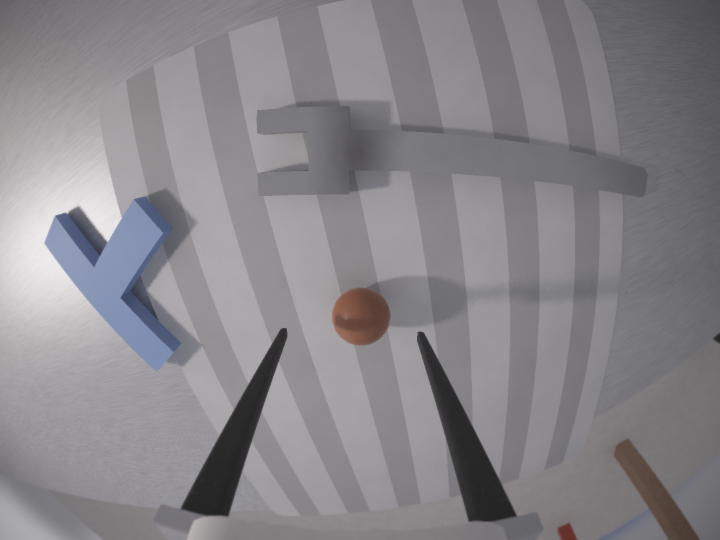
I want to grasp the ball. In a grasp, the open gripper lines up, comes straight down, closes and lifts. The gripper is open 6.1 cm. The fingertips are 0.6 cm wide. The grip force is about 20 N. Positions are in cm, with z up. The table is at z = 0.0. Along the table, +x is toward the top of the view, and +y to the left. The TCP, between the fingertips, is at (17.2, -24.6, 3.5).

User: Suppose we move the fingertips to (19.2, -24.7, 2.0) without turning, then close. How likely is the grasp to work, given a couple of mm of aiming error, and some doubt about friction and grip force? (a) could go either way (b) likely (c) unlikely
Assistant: c

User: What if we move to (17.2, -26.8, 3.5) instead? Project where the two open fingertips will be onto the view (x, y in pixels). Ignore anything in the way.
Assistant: (333, 333) and (461, 334)

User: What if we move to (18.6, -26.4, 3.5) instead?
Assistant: (324, 306) and (457, 309)

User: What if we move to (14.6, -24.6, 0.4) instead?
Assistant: (301, 345) and (405, 348)

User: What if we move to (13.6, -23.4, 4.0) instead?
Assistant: (272, 395) and (390, 400)

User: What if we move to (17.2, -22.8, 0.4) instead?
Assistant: (266, 304) and (375, 308)
